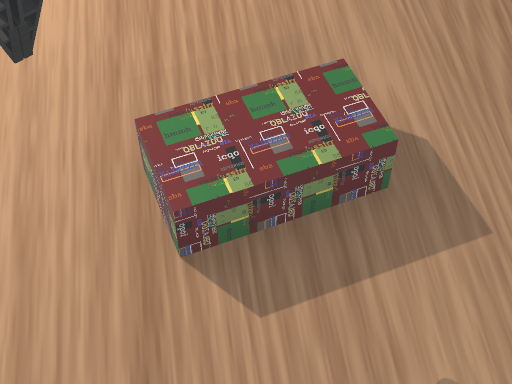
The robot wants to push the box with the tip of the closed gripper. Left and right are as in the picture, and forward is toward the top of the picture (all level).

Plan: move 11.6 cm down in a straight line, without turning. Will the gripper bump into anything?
No.
